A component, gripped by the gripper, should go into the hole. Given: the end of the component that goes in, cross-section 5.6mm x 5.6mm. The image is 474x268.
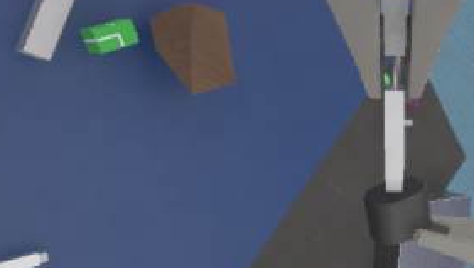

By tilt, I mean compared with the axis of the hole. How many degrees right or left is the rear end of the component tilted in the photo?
8° right.

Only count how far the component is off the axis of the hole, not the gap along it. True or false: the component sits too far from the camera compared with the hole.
False

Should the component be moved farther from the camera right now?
Yes
